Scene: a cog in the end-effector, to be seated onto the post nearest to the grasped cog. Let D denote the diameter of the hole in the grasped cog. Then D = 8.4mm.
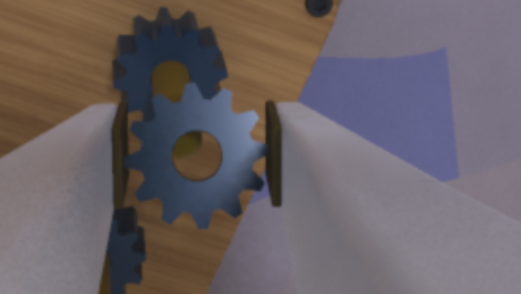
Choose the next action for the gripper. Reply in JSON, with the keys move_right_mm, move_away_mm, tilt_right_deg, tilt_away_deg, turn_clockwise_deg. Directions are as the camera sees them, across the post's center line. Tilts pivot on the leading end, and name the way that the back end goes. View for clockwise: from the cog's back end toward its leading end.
{"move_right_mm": -2.4, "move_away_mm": -0.4, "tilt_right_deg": 0, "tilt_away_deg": 26, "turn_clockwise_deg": 0}
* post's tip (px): x=180, y=142
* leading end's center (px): x=197, y=155
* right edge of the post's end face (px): x=195, y=139
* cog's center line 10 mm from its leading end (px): x=197, y=155
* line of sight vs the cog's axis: 1°
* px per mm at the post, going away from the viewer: 5.0
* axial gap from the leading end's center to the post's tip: 5.4 mm
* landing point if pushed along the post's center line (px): x=194, y=141
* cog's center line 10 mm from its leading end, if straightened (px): x=202, y=181
